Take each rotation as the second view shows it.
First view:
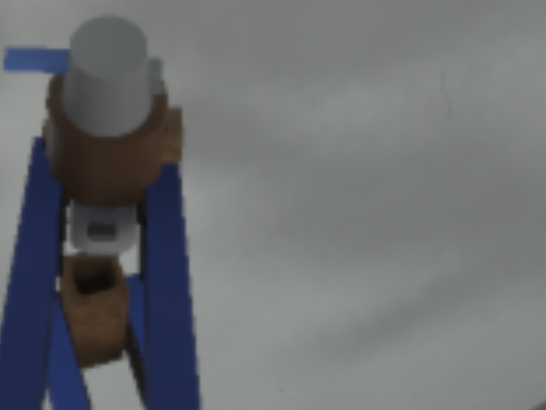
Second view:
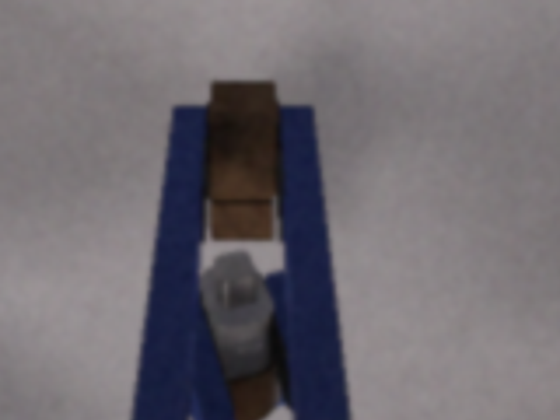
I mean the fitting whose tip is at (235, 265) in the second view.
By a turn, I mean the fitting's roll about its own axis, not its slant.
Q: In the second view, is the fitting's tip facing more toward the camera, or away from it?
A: toward
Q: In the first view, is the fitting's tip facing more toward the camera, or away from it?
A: away
